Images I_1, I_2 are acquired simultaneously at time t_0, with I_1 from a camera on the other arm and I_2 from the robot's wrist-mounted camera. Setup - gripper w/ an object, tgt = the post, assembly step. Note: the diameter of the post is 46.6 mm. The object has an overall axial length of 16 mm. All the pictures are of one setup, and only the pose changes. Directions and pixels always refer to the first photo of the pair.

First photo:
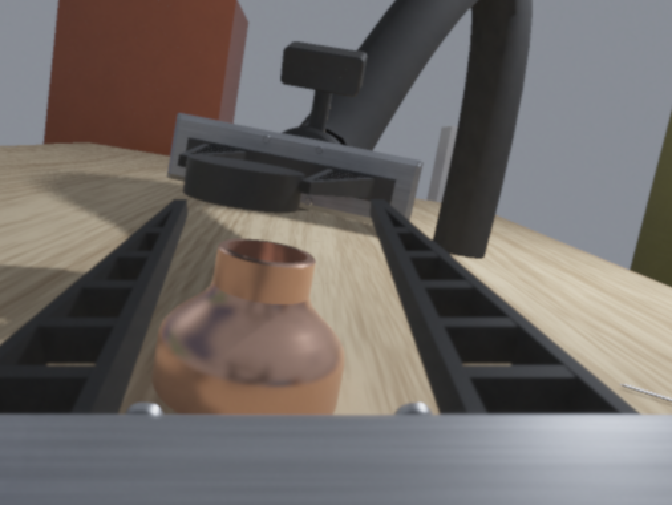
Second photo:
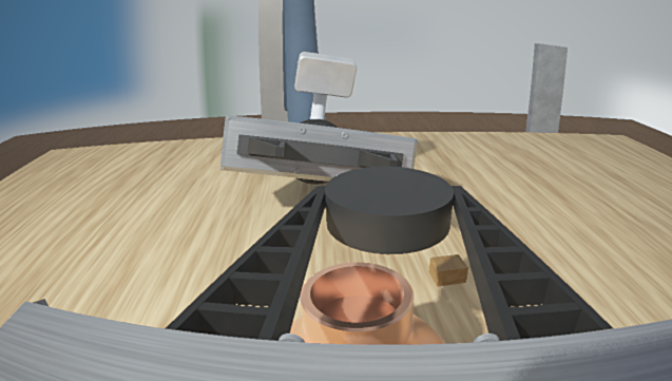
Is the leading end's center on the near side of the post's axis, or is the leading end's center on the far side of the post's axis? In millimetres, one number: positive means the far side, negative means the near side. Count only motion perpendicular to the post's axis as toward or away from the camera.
-13
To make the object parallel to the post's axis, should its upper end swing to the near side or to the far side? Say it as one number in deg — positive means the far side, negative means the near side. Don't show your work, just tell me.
0.0
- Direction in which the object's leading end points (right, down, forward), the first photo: [-0.16, 0.98, 0.13]

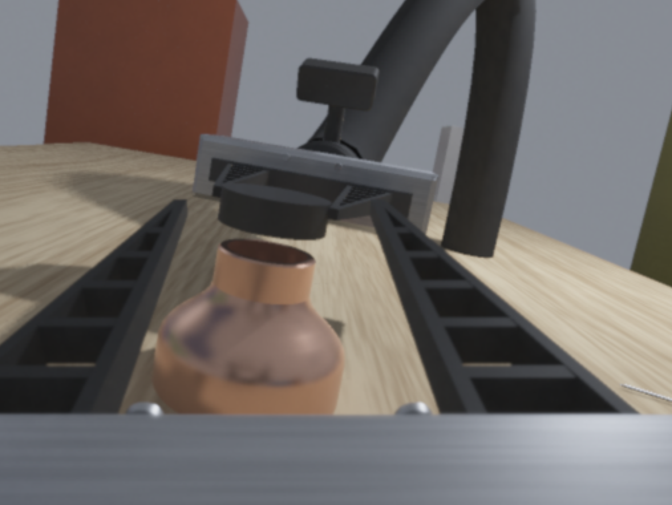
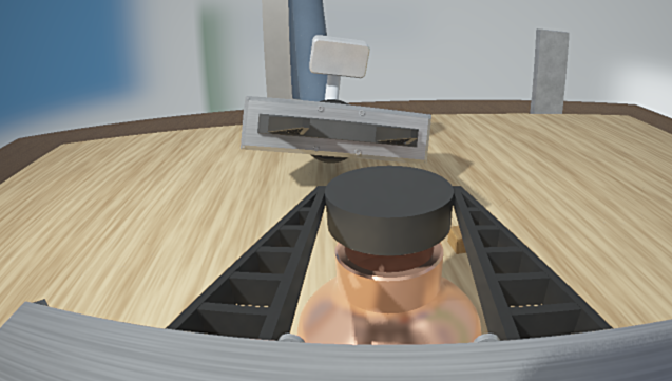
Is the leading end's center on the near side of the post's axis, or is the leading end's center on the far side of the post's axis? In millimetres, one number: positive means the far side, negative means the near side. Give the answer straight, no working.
0
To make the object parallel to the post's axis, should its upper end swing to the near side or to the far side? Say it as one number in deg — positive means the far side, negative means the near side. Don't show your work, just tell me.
0.0
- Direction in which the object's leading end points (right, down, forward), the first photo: [-0.16, 0.98, 0.13]

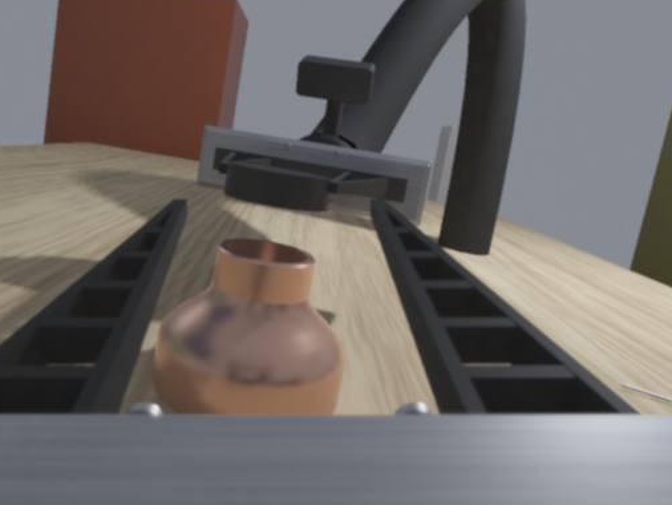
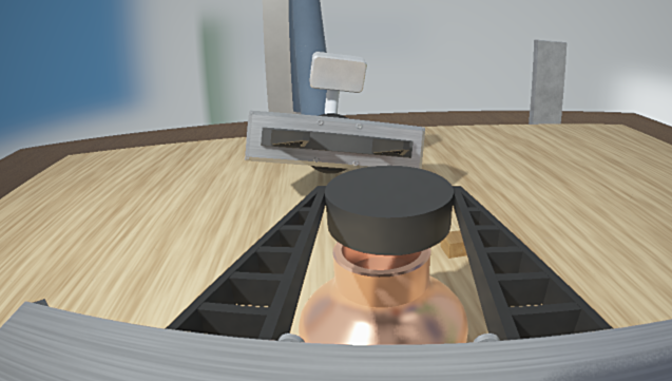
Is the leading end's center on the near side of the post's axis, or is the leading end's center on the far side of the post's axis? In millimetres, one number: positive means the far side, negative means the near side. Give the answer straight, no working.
16
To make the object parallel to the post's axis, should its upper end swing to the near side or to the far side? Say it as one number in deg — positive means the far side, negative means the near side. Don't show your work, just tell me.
-1.7
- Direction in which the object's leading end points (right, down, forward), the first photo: [-0.16, 0.98, 0.10]

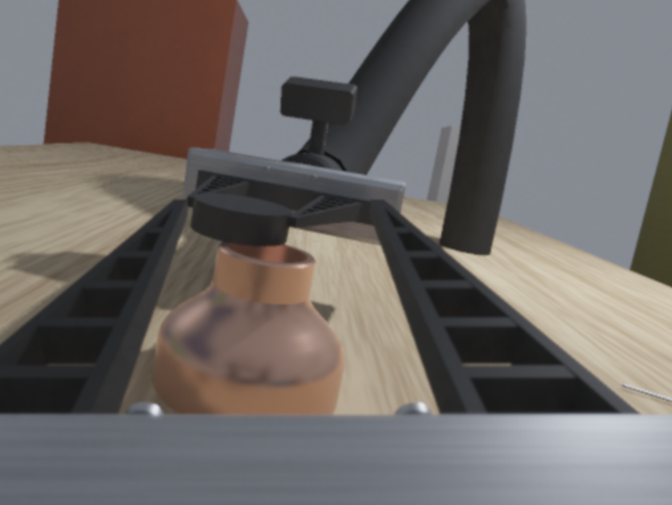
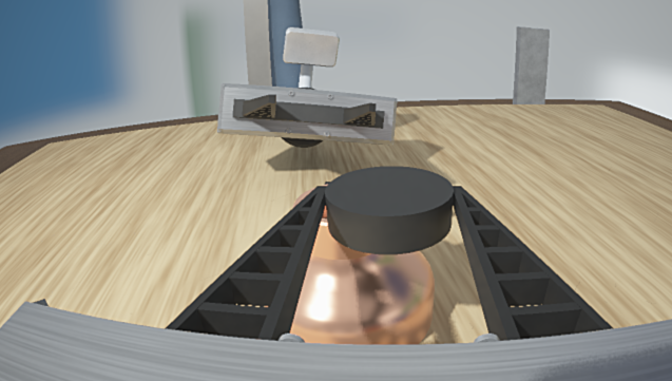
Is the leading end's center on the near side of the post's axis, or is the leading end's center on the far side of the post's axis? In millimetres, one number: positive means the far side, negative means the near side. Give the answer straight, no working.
28
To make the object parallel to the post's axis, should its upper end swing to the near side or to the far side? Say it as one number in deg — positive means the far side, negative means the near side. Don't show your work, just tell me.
0.7
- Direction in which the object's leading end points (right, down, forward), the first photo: [-0.17, 0.97, 0.14]
